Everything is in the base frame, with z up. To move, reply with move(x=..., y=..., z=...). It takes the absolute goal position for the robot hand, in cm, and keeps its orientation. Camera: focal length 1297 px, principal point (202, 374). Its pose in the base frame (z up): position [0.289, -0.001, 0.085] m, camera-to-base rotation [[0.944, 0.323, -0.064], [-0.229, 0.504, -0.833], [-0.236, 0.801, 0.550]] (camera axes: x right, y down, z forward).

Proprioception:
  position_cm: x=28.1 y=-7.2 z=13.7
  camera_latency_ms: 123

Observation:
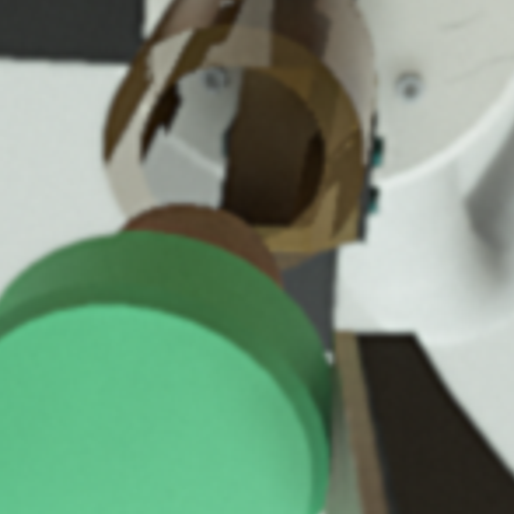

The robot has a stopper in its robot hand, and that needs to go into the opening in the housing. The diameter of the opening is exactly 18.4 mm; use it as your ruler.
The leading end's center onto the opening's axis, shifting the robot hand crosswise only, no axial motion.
move(x=28.1, y=-7.2, z=13.7)
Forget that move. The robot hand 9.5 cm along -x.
move(x=18.6, y=-7.2, z=13.7)
